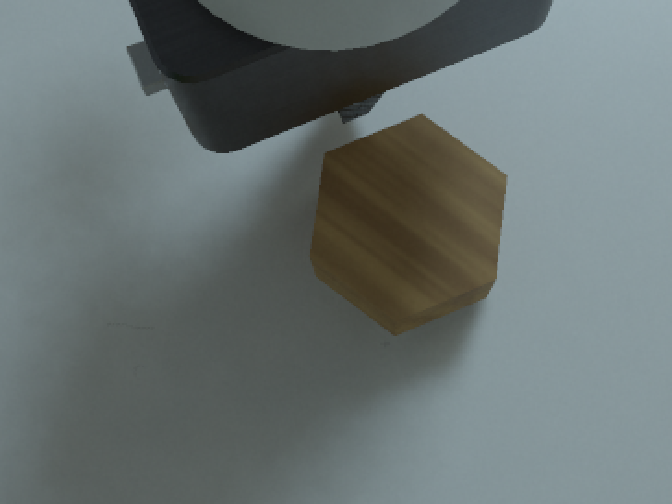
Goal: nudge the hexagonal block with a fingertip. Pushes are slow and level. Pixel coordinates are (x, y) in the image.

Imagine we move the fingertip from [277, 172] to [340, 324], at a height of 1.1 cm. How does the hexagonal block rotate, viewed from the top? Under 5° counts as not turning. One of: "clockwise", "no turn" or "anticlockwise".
anticlockwise
